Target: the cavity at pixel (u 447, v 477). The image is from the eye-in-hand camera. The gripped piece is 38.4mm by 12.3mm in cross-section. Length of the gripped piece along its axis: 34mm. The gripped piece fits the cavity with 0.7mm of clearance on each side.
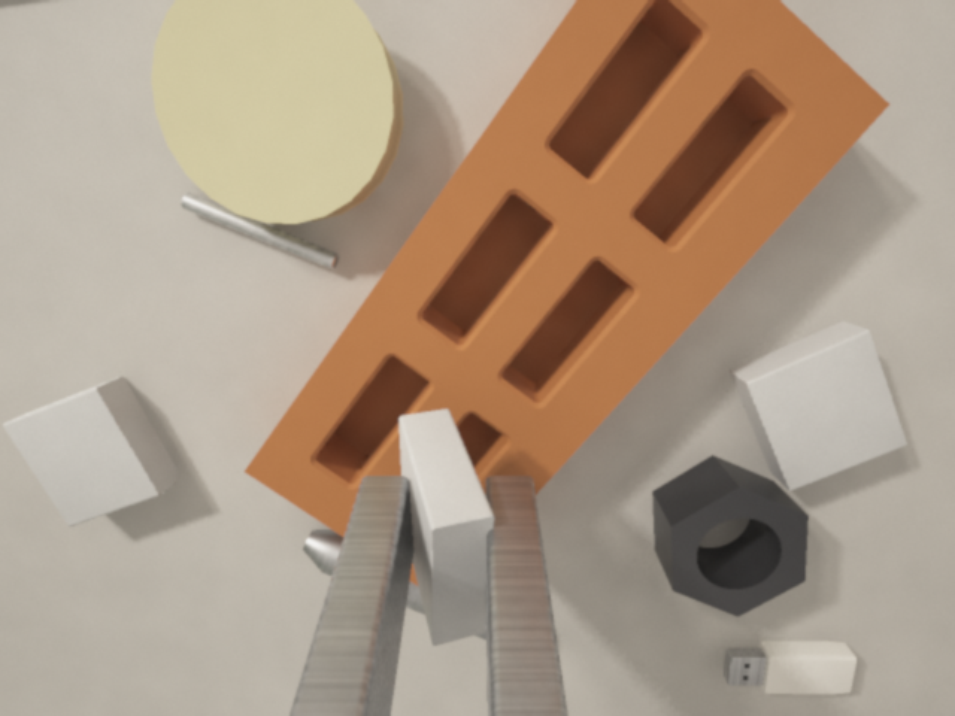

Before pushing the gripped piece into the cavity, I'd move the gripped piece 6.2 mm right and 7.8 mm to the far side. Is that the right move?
Not yet. Swing the gripped piece's rear end 22° left and 12° to the near side, pivoting on its leading end. Roll it 37° clockwise, as seen from its rear end. Then make that move, and guide it straight in.

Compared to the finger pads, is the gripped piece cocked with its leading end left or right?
Left
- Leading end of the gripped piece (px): (425, 471)
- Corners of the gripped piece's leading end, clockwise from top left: (398, 415), (449, 408), (447, 518), (403, 527)
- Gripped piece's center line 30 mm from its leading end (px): (455, 568)
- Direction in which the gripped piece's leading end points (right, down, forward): [-0.29, -0.51, 0.81]
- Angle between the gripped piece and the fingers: 18°
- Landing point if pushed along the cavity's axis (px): (431, 448)
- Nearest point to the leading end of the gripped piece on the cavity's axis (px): (442, 502)
